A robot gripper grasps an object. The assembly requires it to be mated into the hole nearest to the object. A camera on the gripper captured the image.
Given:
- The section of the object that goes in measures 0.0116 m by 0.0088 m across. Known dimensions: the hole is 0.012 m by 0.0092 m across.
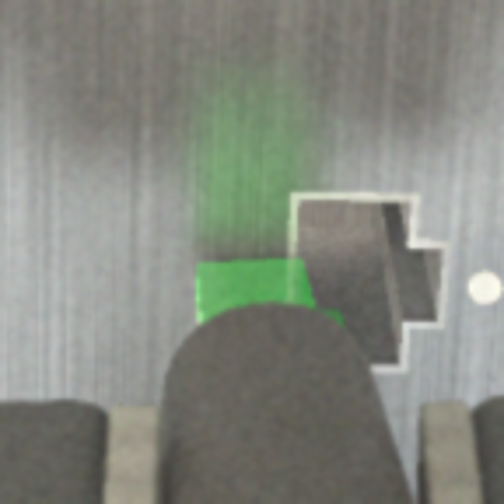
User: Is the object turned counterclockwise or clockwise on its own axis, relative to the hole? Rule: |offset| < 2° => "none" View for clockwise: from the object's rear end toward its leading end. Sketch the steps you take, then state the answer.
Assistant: Across its leading end, its midline runs from (180, 356) to (322, 348)
Matched to the hole, that would run from (180, 352) to (322, 352)
So it's rolled about 3° counterclockwise
Answer: counterclockwise
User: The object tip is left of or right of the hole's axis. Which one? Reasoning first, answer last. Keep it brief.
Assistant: Leading end at (251, 352), hole at (350, 283)
Gap along the axis ≈ 2.7 mm
Pushed straight in, it lands at (250, 324)
Its miss has a component of 103.4 px left
Scale that way ≈ 15.85 px/mm
Offset = 103.4 / 15.85 = 6.5 mm
Answer: left
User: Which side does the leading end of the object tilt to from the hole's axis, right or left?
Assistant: left
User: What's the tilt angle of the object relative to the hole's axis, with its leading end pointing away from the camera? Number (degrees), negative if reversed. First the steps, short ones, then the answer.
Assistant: If it were straight, the object would be seen about 37° from end-on
It's seen about 22° from end-on
Its rear end leans 37 - 22 = 15° closer to the camera, so its leading end points farther from the camera
Answer: 15
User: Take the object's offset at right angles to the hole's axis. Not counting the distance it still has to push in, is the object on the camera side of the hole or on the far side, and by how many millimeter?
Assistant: On the far side, 2.3 mm.
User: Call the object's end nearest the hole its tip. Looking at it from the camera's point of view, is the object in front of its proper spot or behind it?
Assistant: behind
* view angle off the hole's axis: 35°
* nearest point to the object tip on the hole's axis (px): (353, 310)
